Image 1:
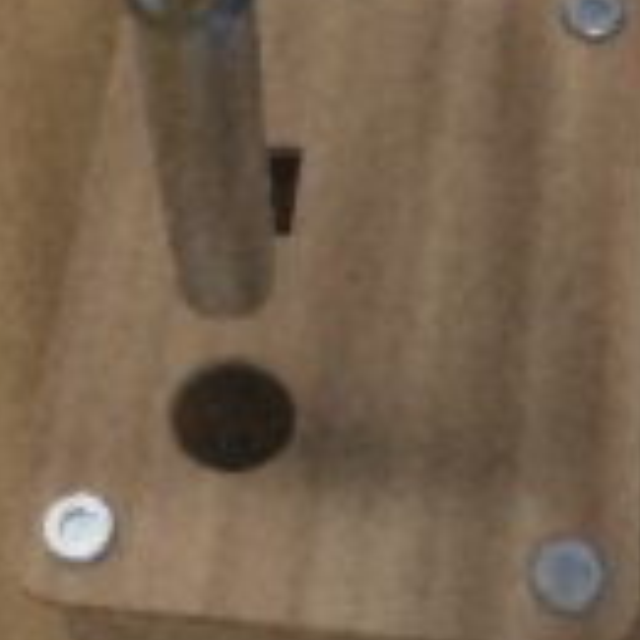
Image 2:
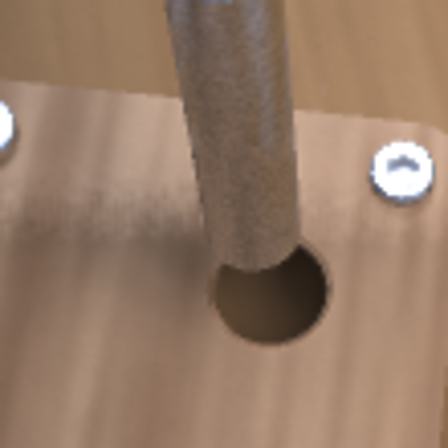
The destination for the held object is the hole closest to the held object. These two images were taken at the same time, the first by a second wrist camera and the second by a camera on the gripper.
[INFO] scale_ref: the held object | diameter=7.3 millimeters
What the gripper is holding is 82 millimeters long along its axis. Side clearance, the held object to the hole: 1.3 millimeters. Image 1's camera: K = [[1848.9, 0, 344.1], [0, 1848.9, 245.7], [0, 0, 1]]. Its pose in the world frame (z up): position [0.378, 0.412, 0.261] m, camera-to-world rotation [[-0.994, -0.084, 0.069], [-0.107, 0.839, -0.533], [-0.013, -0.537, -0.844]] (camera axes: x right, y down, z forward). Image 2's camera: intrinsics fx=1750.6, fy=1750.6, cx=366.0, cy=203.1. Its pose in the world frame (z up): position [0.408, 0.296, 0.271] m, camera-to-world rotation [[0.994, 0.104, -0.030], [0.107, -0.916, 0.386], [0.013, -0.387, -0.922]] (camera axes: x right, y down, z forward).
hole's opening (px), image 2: (269, 287)
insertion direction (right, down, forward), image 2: [-0.01, 0.39, 0.92]
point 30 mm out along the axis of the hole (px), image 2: (253, 140)
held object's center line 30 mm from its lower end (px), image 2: (226, 11)
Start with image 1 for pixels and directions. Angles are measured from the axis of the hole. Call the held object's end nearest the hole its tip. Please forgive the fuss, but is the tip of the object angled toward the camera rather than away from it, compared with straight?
No
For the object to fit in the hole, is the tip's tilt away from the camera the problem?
Yes
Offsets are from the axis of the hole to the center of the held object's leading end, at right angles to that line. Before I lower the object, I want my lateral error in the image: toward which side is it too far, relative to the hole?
The right.
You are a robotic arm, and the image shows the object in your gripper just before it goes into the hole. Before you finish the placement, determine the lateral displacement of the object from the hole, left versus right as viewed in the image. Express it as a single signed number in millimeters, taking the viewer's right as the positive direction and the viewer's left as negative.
+0.8 mm
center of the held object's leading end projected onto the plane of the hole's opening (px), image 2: (263, 307)
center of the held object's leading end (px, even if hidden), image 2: (254, 231)
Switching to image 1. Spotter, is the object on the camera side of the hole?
No
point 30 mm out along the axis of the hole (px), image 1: (205, 203)
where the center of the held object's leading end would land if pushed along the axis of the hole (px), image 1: (241, 393)
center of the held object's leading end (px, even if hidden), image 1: (226, 280)
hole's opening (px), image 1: (234, 413)
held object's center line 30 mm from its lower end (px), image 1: (197, 48)
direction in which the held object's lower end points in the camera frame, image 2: [0.00, 0.46, 0.89]
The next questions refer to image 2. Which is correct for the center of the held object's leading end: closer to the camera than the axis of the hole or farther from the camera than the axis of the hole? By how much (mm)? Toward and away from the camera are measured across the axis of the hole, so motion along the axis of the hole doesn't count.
closer, 1.7 mm
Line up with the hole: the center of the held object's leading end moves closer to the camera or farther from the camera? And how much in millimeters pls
farther, 1.7 mm
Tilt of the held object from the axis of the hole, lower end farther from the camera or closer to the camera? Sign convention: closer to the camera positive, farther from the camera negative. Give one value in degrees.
5
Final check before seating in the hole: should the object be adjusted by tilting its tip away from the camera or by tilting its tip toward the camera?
It should be adjusted by tilting its tip 5° away from the camera.
